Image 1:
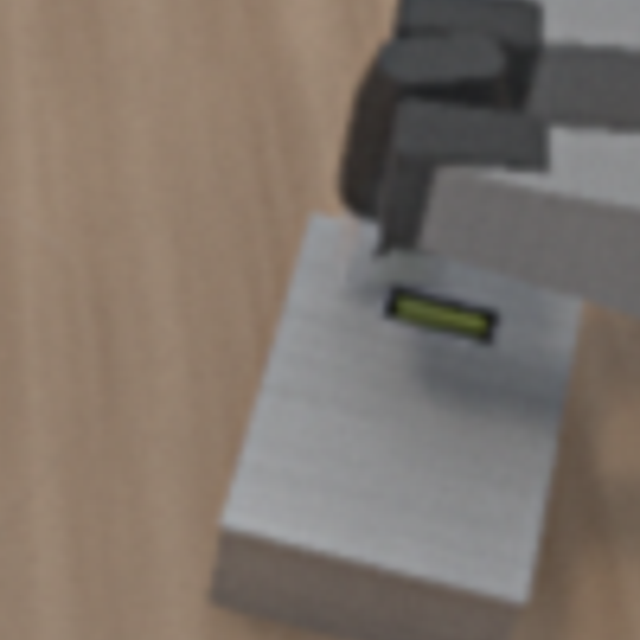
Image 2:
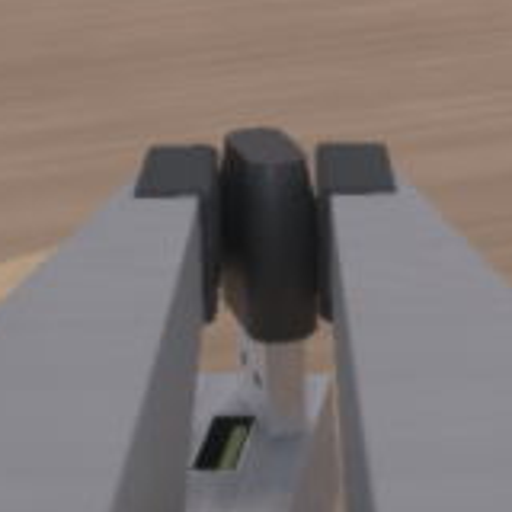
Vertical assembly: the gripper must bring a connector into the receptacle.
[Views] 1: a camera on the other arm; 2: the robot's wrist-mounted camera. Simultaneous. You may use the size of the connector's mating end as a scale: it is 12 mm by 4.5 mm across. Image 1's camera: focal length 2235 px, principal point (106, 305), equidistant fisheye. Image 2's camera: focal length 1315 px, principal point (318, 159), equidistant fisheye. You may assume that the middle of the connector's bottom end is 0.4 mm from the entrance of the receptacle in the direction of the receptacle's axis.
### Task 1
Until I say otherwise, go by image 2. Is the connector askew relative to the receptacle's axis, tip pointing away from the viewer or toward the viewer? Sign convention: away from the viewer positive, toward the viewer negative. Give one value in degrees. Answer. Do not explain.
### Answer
+1
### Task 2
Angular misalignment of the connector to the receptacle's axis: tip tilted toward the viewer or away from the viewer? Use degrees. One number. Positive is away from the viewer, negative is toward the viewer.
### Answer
+1
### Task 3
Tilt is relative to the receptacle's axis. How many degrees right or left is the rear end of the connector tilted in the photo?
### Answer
4° right.
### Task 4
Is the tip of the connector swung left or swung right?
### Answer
It's swung left.
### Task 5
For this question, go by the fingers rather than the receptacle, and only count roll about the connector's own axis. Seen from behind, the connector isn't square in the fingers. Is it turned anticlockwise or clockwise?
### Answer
anticlockwise
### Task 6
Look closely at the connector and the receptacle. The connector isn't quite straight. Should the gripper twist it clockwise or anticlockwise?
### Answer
clockwise
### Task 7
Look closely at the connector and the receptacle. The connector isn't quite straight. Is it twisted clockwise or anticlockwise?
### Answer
anticlockwise
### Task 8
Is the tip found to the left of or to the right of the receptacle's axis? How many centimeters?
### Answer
Right, 0.56 cm
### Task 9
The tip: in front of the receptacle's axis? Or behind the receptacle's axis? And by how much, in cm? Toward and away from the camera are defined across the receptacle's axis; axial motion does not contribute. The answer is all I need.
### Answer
Behind, 0.54 cm
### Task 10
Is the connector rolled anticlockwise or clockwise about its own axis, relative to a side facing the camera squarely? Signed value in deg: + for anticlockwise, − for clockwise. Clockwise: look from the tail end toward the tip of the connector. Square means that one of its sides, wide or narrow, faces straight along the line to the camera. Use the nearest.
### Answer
+16
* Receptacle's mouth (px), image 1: (441, 315)
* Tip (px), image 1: (390, 268)
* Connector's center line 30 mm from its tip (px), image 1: (438, 68)
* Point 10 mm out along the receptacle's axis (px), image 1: (457, 257)
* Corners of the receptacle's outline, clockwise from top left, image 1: (389, 283), (500, 312), (493, 347), (381, 318)
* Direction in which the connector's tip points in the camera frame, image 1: [-0.07, 0.65, 0.76]
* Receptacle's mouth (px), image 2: (224, 442)
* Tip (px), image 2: (271, 410)
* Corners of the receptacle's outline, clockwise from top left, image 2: (214, 414), (256, 415), (234, 472), (189, 471)
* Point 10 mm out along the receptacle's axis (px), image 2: (214, 361)
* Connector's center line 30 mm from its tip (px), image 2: (265, 158)
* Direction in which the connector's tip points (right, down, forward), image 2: [0.01, 0.95, 0.31]
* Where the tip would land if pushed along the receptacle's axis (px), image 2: (271, 413)
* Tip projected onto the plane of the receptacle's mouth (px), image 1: (389, 271)
